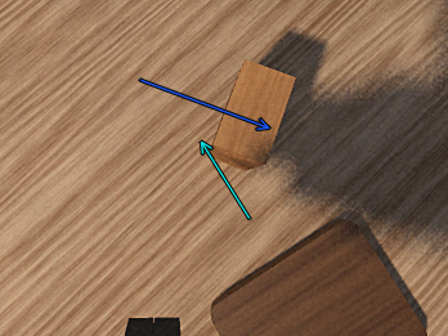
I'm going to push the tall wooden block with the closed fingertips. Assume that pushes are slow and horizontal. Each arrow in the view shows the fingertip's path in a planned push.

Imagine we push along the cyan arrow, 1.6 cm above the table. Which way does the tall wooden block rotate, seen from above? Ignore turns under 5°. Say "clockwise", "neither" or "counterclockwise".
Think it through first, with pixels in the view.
The push goes from (249, 218) to (201, 142).
In the view, it goes mostly up.
The center of mass is at (244, 122). Projected to the push's height, it's at (239, 129).
The push's line passes left of the center of mass.
Pushing up, left of the center of mass, turns it clockwise.
Answer: clockwise
